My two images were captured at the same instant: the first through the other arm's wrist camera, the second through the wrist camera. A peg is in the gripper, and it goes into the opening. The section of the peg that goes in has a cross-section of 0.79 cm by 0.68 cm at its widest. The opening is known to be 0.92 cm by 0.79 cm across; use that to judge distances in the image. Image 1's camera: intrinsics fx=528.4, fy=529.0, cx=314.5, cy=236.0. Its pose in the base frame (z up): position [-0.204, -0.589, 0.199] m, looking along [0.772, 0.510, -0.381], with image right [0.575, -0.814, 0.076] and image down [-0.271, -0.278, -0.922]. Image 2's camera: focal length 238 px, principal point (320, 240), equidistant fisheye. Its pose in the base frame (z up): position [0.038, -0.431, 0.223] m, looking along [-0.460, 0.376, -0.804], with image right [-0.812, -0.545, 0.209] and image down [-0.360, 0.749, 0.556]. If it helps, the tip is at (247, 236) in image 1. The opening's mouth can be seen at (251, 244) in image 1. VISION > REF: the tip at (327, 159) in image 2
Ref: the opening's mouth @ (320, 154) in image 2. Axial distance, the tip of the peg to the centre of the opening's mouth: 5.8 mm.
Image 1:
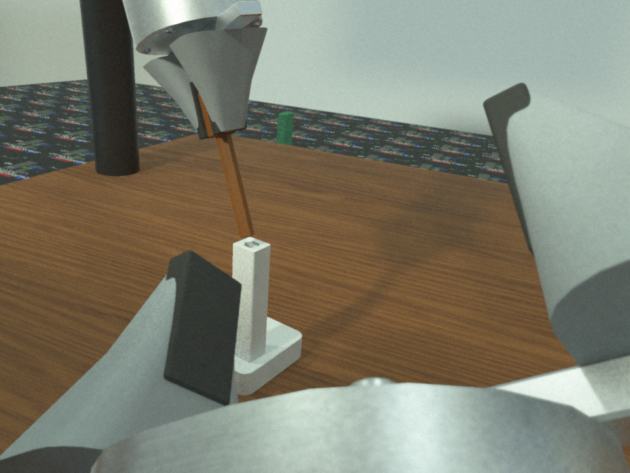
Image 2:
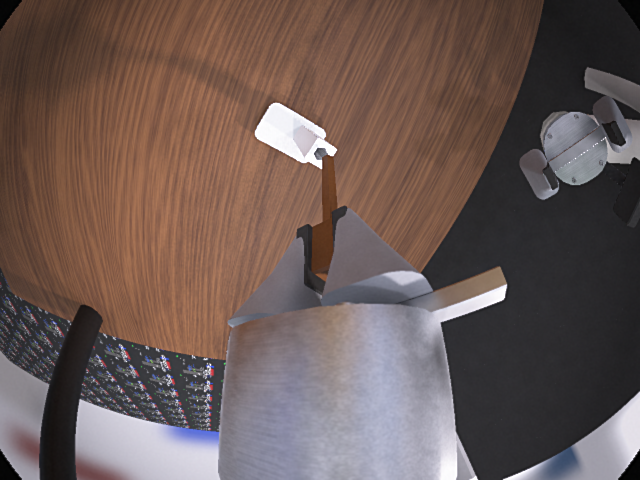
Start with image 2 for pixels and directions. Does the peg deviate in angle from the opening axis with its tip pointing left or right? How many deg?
Right, 12 degrees
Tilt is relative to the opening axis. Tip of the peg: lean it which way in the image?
Left
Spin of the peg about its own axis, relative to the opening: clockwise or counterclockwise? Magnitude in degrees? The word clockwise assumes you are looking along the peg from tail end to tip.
Clockwise, 19 degrees
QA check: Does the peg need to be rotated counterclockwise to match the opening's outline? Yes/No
Yes
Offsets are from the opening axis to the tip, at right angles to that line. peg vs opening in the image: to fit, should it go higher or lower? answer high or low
high
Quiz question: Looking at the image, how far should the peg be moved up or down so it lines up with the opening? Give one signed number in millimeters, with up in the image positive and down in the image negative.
+2.2 mm
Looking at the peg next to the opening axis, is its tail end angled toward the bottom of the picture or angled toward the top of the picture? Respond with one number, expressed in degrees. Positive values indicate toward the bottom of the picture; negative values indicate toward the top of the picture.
17
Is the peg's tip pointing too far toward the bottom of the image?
No
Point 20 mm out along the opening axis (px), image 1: (253, 209)
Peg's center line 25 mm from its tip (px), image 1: (236, 189)
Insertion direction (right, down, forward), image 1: [-0.08, 0.92, 0.38]
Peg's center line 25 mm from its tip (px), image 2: (329, 185)
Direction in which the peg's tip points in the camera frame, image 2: [0.00, -0.78, 0.62]
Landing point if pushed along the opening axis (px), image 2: (325, 157)
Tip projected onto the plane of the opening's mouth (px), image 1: (247, 246)
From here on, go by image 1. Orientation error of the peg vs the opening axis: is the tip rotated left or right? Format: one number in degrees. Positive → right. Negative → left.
15
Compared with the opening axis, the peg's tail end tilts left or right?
Left
